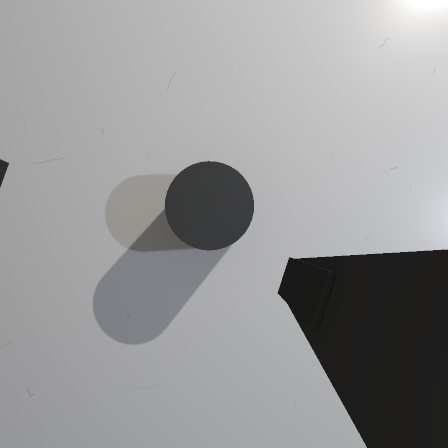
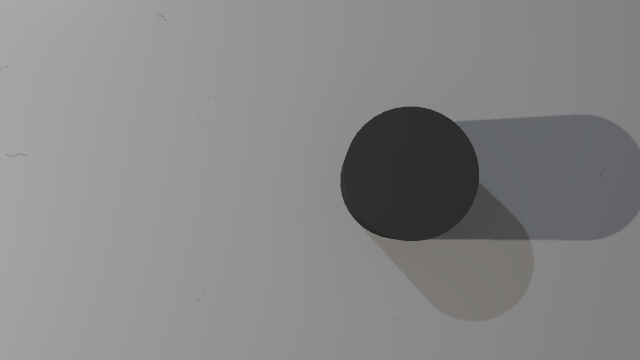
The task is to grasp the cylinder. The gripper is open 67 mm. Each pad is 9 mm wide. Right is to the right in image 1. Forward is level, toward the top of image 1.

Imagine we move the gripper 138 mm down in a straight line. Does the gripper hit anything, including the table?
Yes
